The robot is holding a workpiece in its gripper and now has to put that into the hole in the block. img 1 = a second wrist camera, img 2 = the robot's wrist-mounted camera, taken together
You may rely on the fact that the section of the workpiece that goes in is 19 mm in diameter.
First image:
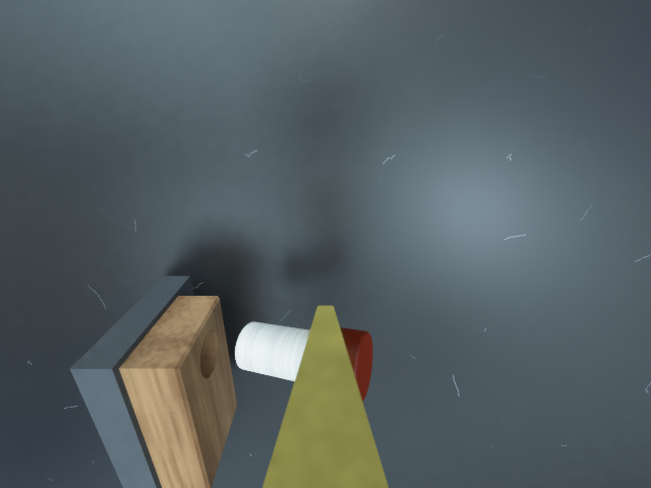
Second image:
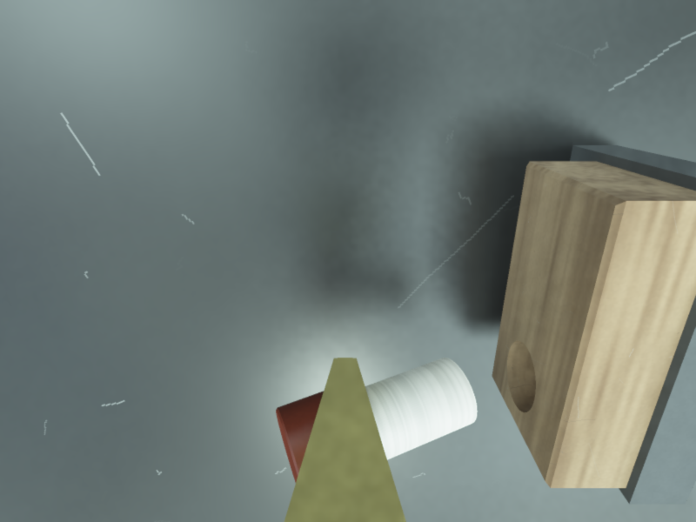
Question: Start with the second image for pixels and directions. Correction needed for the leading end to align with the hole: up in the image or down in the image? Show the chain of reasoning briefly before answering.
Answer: Leading end at [455, 390], hole at [520, 375]
Gap along the axis ≈ 17.5 mm
Pushed straight in, it lands at [517, 390]
Its miss has a component of 14.4 px down in the image
Scale that way ≈ 3.71 px/mm
Offset = 14.4 / 3.71 = 3.9 mm
=> up

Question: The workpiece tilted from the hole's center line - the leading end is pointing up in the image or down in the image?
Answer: up

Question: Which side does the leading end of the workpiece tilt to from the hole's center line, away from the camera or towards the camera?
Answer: away

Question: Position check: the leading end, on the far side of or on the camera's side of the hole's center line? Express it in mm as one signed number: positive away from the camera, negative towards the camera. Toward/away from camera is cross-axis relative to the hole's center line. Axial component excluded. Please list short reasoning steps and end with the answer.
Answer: The second image: leading end at [455, 390], hole at [520, 375]
The first image: leading end at [250, 345], hole at [209, 353]
Let g be the gap along the axis, d the offset away from the second image's camera, and s the offset downward in the second image
s ≈ 3.9 mm
In the second image it looks 17.2 mm out along the axis: 0.93 g + 0.37 d - 0.01 s = 17.2
In the first image it looks -3.2 mm across the axis (down is positive): -0.99 d - 0.15 s = -3.2
Solving: g = 17.5 mm, d = 2.6 mm
=> 2.6
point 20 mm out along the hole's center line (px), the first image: [257, 353]
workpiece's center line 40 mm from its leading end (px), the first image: [341, 362]
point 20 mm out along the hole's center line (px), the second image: [448, 375]
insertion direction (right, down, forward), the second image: [1.00, 0.00, 0.00]
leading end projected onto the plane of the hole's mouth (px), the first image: [207, 345]

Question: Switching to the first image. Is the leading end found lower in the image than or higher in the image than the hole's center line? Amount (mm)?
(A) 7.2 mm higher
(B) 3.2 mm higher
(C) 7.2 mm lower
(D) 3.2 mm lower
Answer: B

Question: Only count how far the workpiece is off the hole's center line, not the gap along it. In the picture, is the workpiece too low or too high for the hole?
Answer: It's too high in the picture.
